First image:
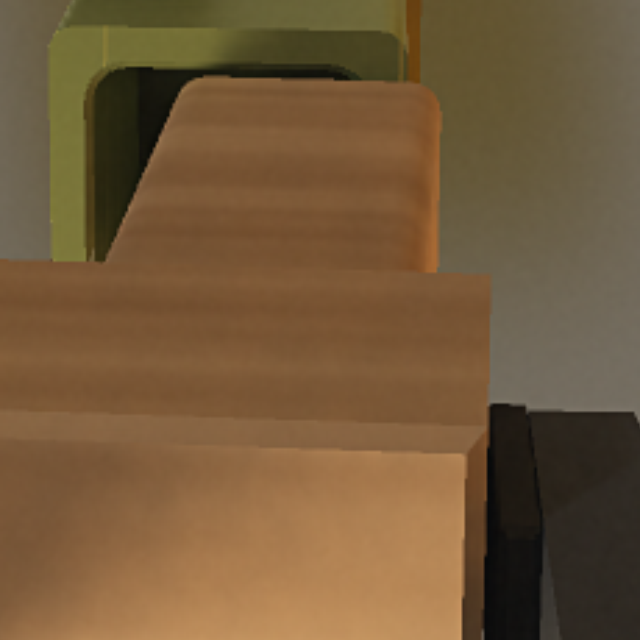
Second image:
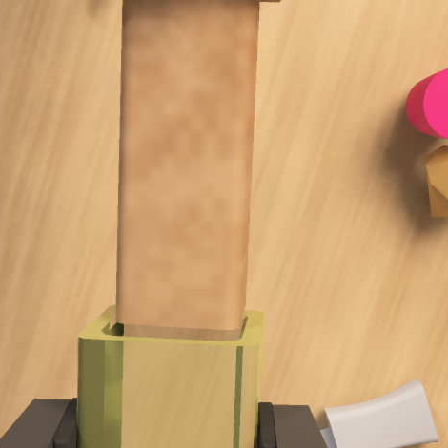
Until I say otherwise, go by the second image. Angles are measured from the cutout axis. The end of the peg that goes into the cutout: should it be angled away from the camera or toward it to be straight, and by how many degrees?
Toward the camera, 2°

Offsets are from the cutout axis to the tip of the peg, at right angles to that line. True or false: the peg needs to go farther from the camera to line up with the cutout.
False

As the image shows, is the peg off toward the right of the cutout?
Yes

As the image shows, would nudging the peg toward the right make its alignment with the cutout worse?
Yes
